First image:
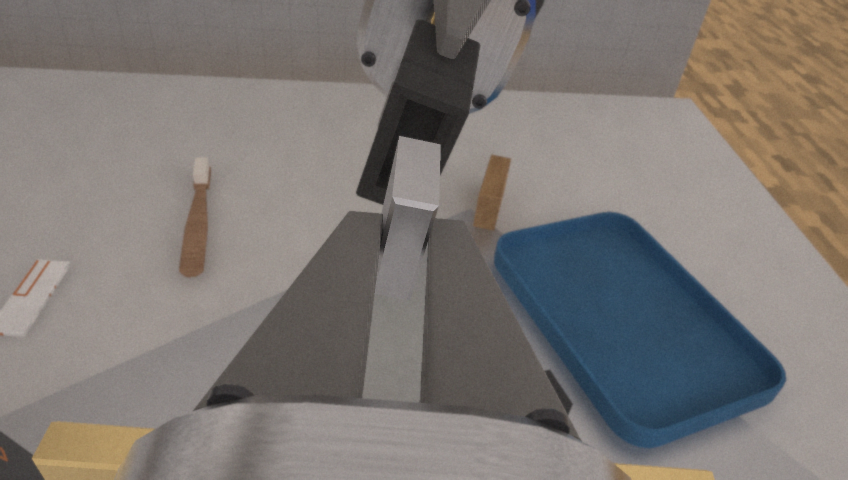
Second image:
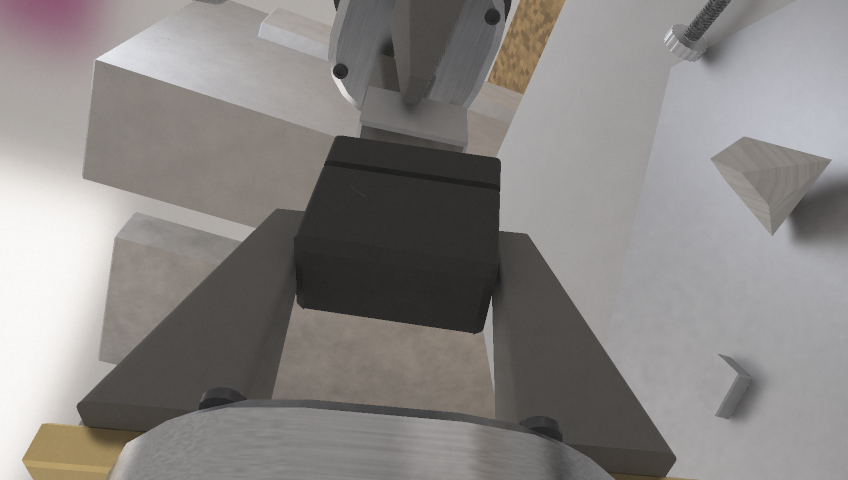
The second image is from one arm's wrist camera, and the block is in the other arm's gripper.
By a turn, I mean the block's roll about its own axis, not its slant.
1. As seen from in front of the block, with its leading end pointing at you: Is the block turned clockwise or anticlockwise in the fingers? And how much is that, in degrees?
Anticlockwise, 8°
